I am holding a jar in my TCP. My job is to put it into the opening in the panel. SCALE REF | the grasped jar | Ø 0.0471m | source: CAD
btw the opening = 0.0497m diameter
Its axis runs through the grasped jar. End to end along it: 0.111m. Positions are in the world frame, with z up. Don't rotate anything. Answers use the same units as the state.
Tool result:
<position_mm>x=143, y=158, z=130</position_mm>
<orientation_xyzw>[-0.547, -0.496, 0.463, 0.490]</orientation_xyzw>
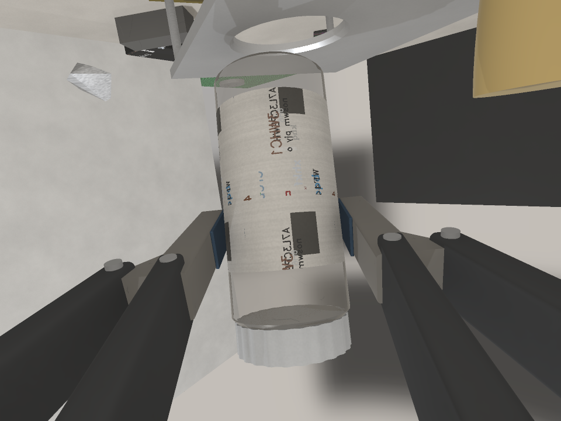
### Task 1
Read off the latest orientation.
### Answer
[-0.547, -0.496, 0.463, 0.490]
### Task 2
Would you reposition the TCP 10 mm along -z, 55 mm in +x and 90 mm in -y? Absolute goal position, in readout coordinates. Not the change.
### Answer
x=198, y=68, z=120
